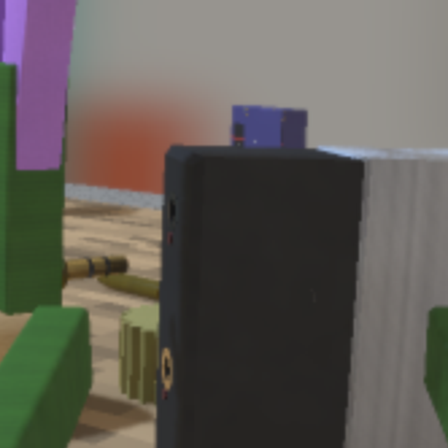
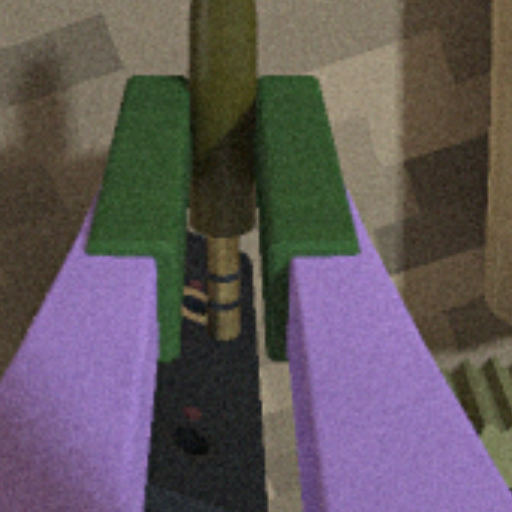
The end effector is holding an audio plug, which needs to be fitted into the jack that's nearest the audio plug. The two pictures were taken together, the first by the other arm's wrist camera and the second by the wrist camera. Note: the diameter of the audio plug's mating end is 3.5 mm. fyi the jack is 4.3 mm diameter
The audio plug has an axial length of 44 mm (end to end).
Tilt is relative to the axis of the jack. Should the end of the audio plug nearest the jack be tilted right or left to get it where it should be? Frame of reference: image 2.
left
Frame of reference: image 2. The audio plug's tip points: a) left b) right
b
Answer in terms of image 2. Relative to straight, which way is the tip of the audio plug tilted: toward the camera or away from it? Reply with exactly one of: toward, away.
away
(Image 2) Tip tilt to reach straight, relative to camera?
7° toward the camera.
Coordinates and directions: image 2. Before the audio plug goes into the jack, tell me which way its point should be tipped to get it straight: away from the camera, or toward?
Toward
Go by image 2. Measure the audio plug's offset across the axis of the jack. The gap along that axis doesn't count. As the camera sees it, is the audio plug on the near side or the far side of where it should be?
the far side
